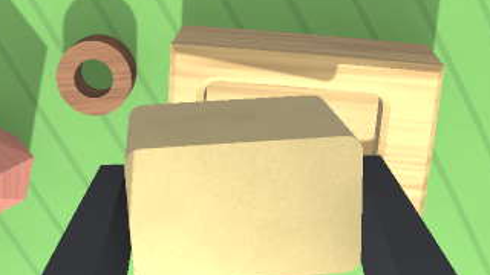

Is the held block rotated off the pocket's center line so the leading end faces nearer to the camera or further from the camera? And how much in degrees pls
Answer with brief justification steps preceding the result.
Leading end at (230, 160)
30 mm back along its center line: (243, 201)
If it were straight, that would be at (222, 207)
The difference has a component of 6.7 px nearer to the camera
At about 4.21 px/mm, that's 6.7 / 4.21 = 1.6 mm
Its rear end leans asin(1.6 / 30) = 3° that way, so its leading end points further from the camera
Answer: Further, 3°

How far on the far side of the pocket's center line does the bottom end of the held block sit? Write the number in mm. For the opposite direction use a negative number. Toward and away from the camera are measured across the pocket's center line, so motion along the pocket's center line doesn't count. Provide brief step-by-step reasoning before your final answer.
Leading end at (230, 160), pocket at (290, 143)
Gap along the axis ≈ 24.1 mm
Pushed straight in, it lands at (235, 130)
Its miss has a component of 8.8 px nearer to the camera
Scale that way ≈ 3.39 px/mm
Offset = 8.8 / 3.39 = 2.6 mm
Answer: -2.6

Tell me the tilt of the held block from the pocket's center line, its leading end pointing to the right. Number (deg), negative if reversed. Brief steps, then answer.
Leading end at (230, 160)
30 mm back along its center line: (243, 201)
If it were straight, that would be at (222, 207)
The difference has a component of 20.9 px to the right
At about 4.6 px/mm, that's 20.9 / 4.6 = 4.5 mm
Its rear end leans asin(4.5 / 30) = 9° that way, so its leading end points to the left
Answer: -9

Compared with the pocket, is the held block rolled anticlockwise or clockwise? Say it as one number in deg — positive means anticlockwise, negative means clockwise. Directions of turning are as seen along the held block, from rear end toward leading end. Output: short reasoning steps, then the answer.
Across its leading end, its midline runs from (132, 166) to (326, 153)
Matched to the pocket, that would run from (131, 157) to (326, 162)
So it's rolled about 6° anticlockwise
Answer: 6
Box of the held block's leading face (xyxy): [127, 94, 326, 224]
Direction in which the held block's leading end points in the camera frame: [-0.12, -0.31, 0.94]
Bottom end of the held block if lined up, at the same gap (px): (291, 174)
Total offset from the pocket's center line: 15.8 mm
